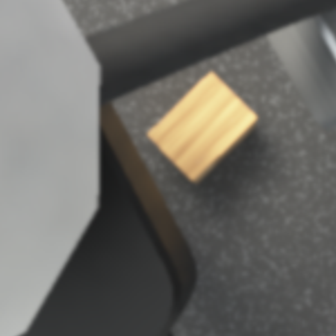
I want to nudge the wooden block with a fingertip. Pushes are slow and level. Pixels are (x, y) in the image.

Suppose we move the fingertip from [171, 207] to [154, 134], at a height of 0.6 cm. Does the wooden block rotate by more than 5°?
Yes

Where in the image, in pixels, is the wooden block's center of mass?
[204, 129]

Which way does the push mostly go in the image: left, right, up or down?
up
